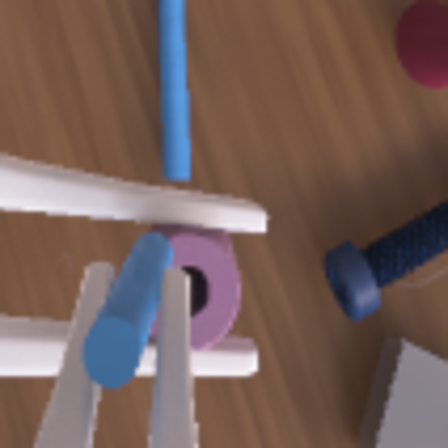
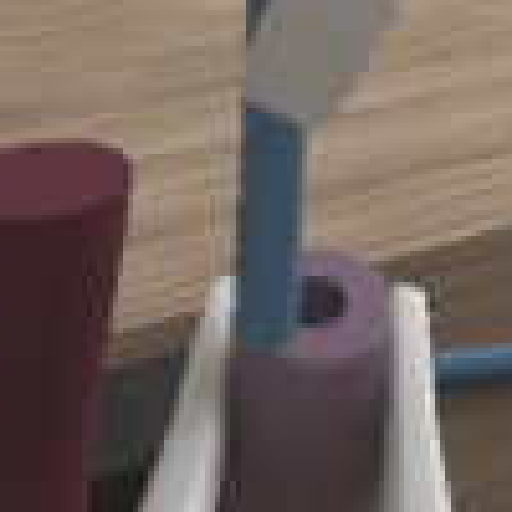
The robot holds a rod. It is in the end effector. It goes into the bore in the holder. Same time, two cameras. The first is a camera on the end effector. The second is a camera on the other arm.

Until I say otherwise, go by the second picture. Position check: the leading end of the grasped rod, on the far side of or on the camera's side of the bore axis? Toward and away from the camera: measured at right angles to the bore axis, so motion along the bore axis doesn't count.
camera's side

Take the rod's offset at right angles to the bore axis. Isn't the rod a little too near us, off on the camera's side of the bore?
Yes
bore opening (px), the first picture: (188,291)
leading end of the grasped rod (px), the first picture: (152,255)
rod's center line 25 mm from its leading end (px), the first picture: (136,292)
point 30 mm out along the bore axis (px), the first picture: (189,344)
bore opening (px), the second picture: (314,301)
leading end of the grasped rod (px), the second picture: (264,323)
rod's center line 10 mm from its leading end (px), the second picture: (269,212)
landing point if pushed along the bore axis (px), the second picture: (263,347)
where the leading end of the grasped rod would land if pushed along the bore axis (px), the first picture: (152,252)
